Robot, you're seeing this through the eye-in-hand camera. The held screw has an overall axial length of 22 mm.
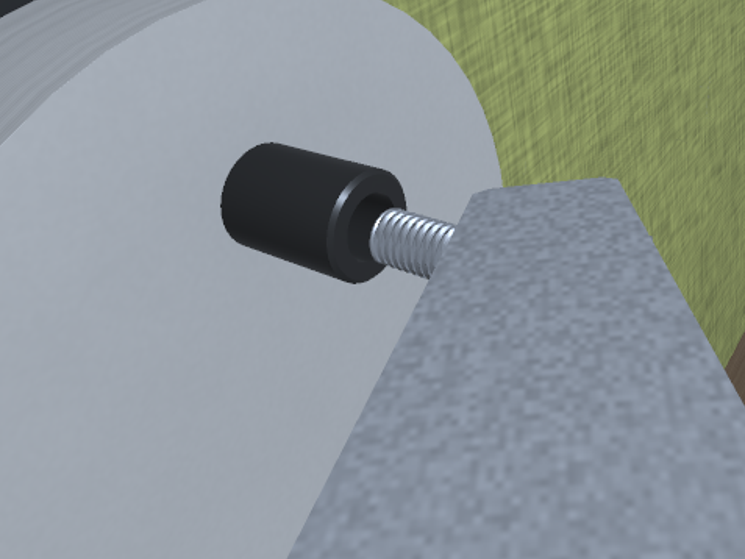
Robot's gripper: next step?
It's lined up and straight, so guide it straight in.
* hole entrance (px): (372, 227)
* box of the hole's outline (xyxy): [347, 192, 395, 261]
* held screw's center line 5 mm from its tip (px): (433, 249)
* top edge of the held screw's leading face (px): (396, 208)
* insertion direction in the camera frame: [-0.82, -0.15, 0.55]
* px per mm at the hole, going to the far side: 7.2
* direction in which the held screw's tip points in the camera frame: [-0.82, -0.15, 0.55]
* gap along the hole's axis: 0.0020 m
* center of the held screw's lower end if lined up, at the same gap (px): (389, 232)
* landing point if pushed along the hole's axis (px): (370, 230)
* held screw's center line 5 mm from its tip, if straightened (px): (433, 249)
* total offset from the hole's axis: 0.0003 m
